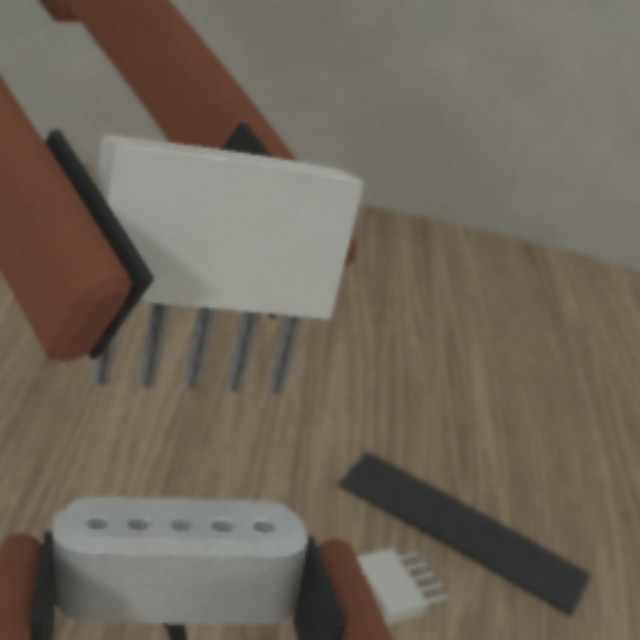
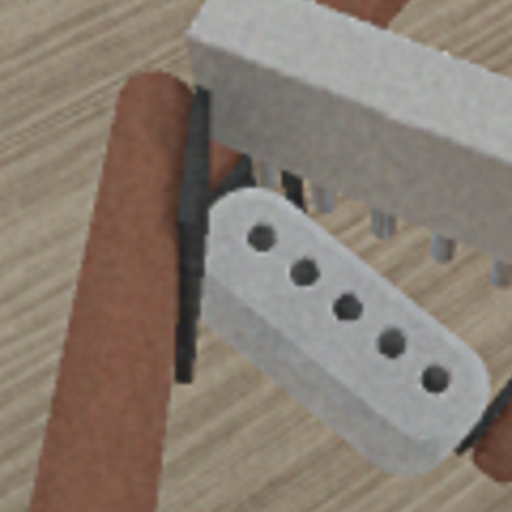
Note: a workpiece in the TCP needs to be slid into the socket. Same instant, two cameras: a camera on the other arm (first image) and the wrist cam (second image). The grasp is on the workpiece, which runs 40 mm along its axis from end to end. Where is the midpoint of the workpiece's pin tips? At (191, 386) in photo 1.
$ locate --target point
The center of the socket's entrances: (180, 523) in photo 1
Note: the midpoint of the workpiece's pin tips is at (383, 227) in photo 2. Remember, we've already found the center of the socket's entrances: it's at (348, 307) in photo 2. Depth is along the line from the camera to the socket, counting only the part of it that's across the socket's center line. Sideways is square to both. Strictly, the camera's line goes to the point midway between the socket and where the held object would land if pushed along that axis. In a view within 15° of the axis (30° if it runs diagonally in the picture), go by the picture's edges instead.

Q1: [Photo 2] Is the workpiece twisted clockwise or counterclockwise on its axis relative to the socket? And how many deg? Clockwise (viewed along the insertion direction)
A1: 14° counterclockwise
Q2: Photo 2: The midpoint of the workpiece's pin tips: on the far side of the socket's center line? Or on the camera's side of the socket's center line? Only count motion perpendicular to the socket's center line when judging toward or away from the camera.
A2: far side
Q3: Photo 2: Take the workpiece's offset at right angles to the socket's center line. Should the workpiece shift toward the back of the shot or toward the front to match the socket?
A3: Toward the front
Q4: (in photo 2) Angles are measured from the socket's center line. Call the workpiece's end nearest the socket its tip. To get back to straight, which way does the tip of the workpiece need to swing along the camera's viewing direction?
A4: Away from the camera
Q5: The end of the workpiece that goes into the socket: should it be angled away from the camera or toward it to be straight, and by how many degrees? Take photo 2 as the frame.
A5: Away from the camera, 2°
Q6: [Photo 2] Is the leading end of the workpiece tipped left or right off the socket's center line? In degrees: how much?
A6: 8° right
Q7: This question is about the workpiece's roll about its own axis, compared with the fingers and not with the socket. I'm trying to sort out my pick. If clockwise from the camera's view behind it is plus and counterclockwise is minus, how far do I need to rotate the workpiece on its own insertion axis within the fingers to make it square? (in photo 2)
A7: -24°
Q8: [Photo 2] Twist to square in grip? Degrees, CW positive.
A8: -24°
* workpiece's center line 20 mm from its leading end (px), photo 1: (213, 275)
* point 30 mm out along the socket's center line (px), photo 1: (189, 377)
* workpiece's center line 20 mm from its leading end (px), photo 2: (384, 157)
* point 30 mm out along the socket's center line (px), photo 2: (371, 242)
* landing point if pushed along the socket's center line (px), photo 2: (359, 292)
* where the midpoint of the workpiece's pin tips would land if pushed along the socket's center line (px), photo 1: (182, 531)
